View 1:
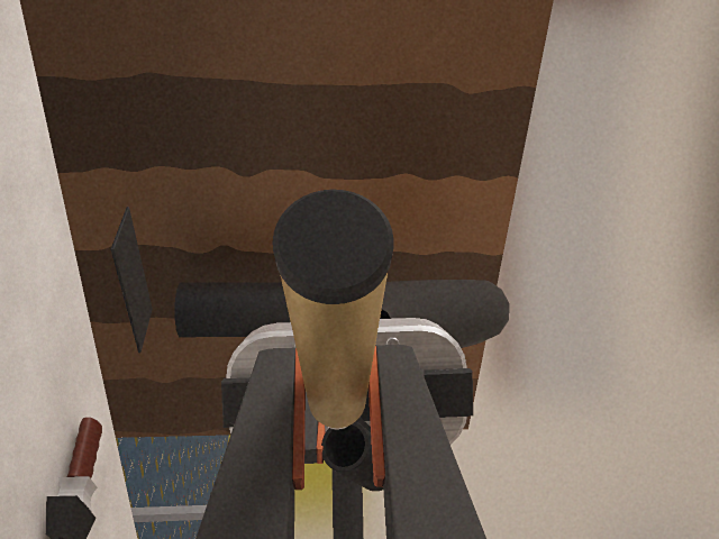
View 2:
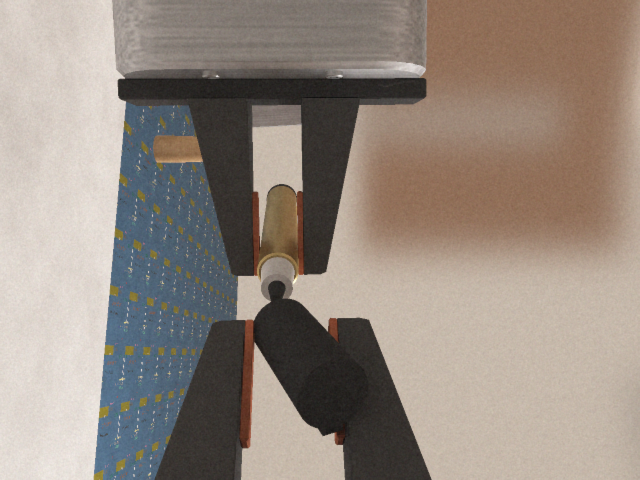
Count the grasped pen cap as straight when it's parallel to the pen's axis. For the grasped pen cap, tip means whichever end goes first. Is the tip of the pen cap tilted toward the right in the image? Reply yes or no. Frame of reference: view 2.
no
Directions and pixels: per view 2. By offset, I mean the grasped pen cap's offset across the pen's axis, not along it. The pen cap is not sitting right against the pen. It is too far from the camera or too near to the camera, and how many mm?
Too near to the camera, by 4.0 mm.
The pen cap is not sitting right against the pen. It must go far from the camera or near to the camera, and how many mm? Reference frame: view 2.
Far from the camera, by 4.0 mm.
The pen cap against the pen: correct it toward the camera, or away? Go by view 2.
away
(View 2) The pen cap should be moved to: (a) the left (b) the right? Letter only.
a
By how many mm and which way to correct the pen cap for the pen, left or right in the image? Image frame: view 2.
1.5 mm left
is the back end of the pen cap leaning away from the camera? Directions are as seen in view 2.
no
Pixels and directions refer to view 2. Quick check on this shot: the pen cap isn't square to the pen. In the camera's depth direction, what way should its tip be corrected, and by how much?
Toward the camera, 7°
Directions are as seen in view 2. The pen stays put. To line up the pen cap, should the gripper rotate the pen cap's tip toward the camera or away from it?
Rotate the tip 7° toward the camera.
